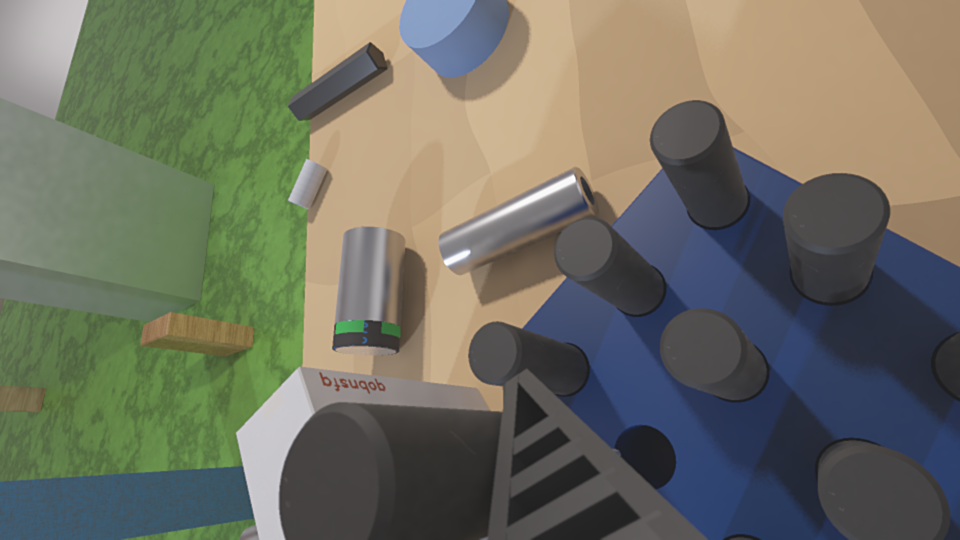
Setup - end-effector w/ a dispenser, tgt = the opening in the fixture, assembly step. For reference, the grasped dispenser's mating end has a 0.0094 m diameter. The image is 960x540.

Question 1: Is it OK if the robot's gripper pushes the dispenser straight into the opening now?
Yes. It's lined up and straight, so push it straight in.

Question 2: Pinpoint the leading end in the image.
(616, 454)

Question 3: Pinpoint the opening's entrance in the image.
(643, 456)

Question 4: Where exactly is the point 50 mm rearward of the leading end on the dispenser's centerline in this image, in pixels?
(504, 467)

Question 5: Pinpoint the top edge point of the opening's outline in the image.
(636, 425)

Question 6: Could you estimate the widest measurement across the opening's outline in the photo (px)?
68 px

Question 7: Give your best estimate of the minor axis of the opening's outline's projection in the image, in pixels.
59 px

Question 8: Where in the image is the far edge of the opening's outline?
(614, 460)

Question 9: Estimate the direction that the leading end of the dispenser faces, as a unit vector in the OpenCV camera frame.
[0.55, 0.26, 0.79]

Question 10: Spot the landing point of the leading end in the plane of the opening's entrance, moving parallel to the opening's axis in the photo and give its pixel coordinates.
(651, 449)

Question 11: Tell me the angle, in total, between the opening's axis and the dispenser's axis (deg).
0°
